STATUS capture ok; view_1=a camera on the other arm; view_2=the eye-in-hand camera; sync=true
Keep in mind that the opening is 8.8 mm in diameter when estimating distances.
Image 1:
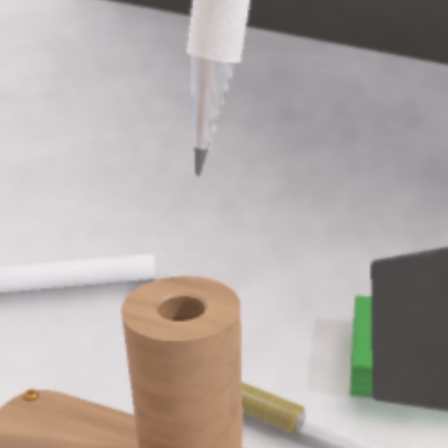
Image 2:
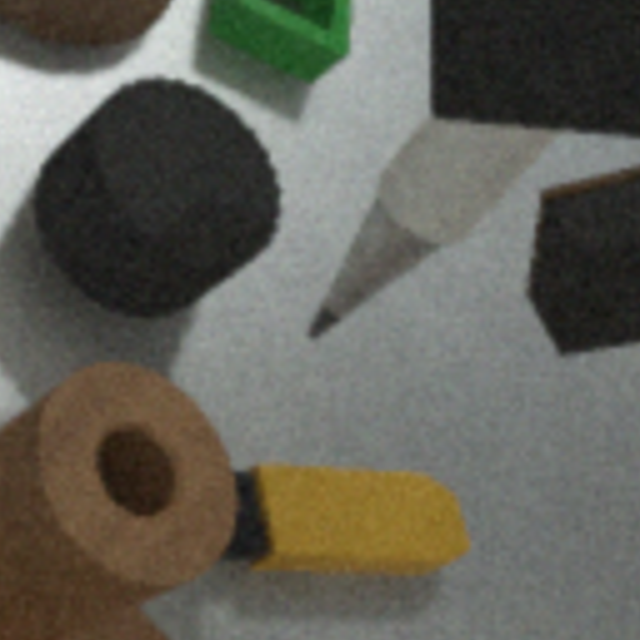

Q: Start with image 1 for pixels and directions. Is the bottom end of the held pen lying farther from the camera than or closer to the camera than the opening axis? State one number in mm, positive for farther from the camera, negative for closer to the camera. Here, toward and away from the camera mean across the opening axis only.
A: -1.3
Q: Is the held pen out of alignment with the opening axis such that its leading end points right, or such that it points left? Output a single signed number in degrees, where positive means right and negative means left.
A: -10
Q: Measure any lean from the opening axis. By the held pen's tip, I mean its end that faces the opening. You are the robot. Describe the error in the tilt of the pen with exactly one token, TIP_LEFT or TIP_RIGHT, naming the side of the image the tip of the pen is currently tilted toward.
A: TIP_LEFT
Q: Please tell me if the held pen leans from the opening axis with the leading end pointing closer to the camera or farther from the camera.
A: closer
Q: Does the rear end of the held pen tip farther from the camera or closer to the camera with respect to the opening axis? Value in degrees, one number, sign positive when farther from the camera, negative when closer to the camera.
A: 7
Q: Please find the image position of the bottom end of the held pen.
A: (197, 175)
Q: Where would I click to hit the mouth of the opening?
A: (181, 306)
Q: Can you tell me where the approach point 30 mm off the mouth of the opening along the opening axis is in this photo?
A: (170, 151)
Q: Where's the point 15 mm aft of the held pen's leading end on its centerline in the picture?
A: (210, 81)
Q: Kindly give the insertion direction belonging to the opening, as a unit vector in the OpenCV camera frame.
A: [-0.02, 0.82, 0.58]
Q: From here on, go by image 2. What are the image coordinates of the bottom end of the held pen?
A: (311, 336)
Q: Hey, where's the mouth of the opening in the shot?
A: (139, 469)
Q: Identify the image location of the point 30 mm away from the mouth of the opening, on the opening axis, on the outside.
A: (322, 357)
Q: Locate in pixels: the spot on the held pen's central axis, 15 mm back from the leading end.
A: (400, 231)
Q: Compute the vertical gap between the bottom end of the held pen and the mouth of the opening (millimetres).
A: 26.3
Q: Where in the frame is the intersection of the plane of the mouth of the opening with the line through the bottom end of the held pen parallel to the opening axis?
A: (154, 435)
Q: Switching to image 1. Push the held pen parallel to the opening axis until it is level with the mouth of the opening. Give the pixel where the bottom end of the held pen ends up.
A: (204, 308)
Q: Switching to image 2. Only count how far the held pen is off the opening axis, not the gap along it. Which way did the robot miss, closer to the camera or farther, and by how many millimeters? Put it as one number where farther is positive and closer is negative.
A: +3.9 mm
